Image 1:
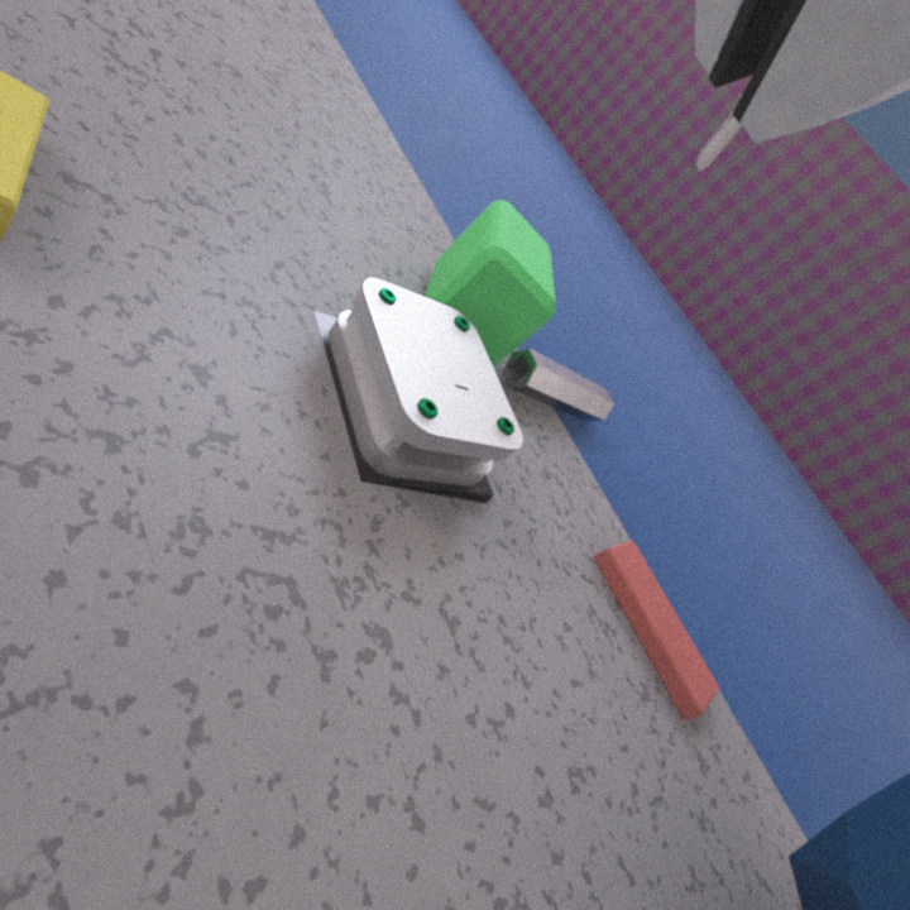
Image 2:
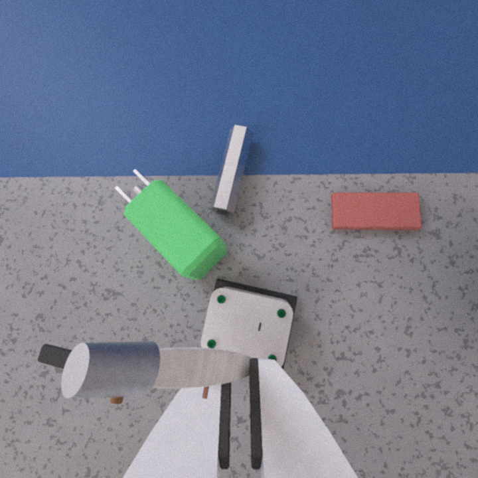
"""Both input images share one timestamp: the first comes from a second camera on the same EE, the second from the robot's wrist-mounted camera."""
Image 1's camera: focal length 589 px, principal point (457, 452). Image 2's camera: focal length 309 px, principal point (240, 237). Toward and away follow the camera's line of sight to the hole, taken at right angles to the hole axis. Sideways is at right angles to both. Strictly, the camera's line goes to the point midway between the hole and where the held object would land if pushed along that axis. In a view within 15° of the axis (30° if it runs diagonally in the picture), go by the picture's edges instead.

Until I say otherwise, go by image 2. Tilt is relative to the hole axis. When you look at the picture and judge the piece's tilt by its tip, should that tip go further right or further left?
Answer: The tip should go further left.
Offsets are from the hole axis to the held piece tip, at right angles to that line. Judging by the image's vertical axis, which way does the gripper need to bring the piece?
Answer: Up
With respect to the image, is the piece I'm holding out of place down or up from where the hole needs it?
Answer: down
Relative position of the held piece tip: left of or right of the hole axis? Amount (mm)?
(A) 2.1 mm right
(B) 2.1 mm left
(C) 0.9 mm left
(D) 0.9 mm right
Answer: A
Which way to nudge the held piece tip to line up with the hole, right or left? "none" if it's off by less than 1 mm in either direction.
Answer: Left
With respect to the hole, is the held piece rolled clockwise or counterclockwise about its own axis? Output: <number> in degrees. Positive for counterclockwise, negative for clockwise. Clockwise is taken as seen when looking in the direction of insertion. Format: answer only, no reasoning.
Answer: 5.8
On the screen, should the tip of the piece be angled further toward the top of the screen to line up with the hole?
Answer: Yes
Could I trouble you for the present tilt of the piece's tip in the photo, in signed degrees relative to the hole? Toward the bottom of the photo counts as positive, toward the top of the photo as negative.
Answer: +14.5°
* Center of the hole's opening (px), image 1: (461, 387)
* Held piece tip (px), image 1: (697, 167)
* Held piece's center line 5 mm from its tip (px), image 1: (721, 138)
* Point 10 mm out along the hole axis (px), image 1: (493, 356)
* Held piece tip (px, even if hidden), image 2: (258, 365)
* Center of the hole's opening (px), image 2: (259, 326)
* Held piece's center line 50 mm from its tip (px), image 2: (156, 367)
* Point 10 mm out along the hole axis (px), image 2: (258, 330)
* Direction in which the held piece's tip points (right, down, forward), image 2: [0.36, 0.35, 0.86]
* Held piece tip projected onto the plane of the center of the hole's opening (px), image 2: (264, 330)
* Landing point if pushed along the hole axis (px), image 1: (461, 395)
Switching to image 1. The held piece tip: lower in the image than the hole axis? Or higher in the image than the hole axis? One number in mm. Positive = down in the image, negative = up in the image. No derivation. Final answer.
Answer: 1.1
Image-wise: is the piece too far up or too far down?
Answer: Too far down
